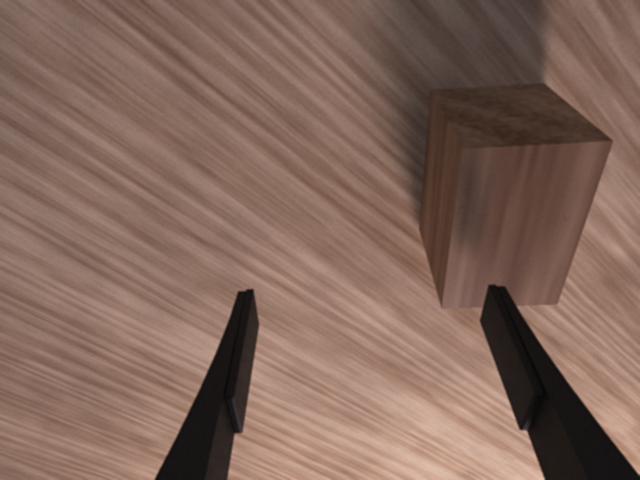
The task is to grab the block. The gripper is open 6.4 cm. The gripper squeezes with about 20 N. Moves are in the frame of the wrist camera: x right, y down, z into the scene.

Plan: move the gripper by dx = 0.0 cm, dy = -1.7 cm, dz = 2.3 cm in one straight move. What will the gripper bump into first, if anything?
The block

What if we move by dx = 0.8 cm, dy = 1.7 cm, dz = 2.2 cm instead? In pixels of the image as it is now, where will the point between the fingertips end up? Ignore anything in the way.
[386, 347]
